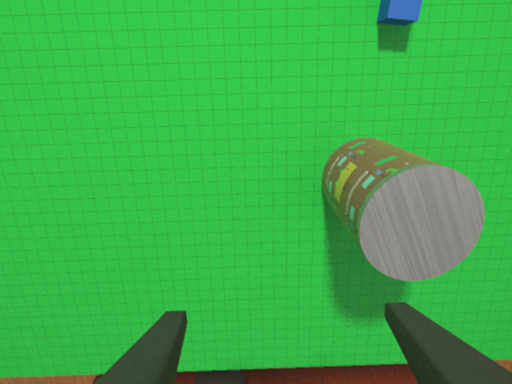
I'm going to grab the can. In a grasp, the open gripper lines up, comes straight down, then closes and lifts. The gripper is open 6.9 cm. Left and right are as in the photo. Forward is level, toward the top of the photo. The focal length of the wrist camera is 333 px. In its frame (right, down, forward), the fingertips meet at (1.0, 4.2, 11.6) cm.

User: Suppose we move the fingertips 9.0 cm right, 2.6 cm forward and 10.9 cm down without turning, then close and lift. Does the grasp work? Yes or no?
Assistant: No

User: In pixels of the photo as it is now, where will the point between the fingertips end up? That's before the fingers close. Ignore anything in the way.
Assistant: (408, 166)

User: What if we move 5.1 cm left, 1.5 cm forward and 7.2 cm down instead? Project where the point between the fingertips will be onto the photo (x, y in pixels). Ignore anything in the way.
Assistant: (177, 204)

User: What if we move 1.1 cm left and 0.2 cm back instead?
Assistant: (255, 317)
